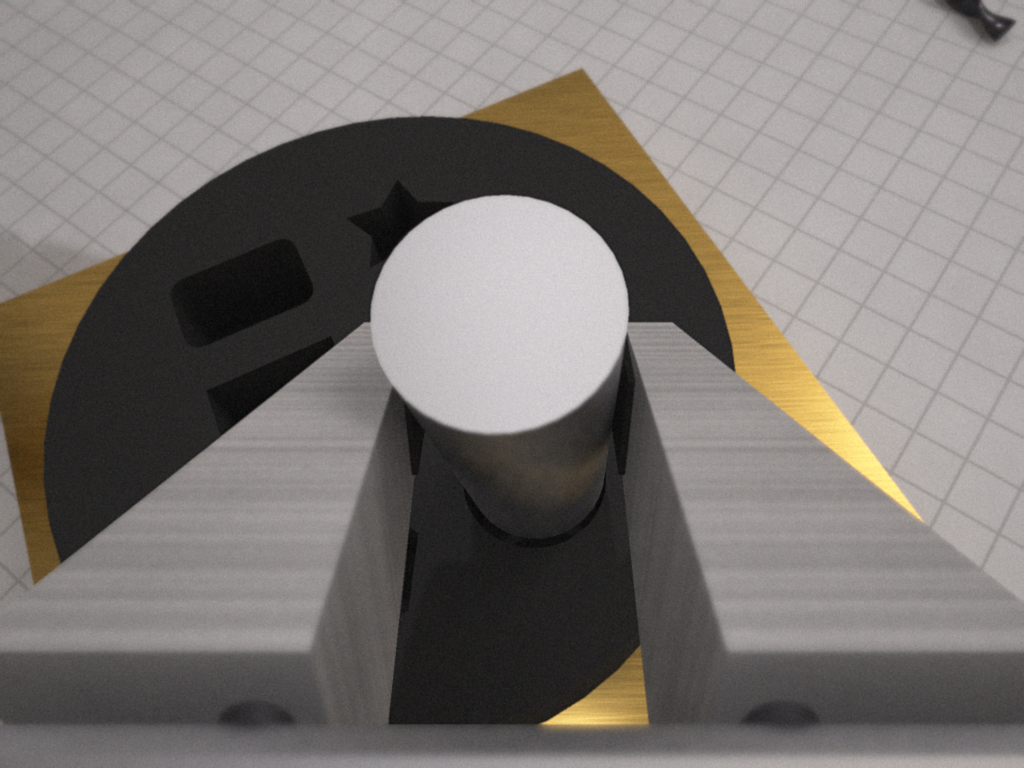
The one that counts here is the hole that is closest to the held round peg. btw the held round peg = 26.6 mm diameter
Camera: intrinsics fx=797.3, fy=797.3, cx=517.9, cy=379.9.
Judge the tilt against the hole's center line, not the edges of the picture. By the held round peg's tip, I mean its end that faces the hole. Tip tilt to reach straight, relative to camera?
8° toward the camera.

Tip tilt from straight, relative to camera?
8° away from the camera.

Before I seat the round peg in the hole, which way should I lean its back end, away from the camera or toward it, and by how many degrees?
Away from the camera, by 8 degrees.
